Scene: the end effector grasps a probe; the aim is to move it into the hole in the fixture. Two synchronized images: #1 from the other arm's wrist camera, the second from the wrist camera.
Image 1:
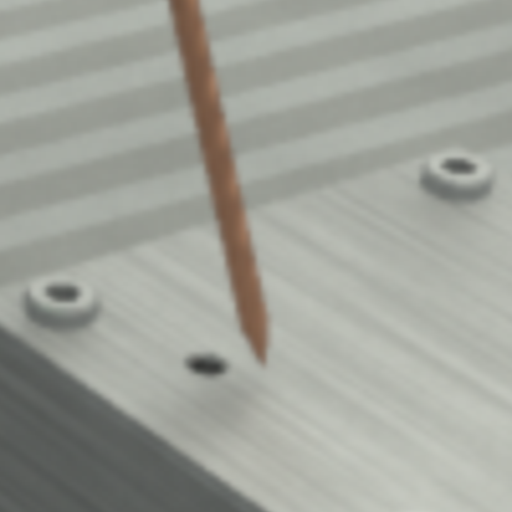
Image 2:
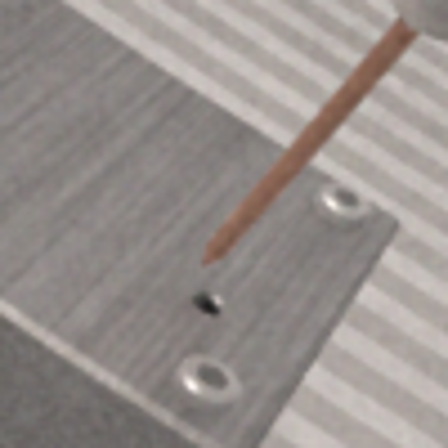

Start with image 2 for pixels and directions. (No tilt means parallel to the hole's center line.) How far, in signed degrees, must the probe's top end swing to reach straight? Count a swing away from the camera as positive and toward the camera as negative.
+19°
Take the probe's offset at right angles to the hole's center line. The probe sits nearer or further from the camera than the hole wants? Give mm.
Further, 3.3 mm.
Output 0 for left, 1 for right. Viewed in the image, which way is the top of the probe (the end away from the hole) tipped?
1
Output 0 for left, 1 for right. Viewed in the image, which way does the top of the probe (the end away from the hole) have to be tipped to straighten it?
0
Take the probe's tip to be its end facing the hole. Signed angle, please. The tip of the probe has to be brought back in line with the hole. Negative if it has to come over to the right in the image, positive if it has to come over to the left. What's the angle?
-7°
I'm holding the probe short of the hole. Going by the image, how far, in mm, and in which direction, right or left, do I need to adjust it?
2.0 mm, right
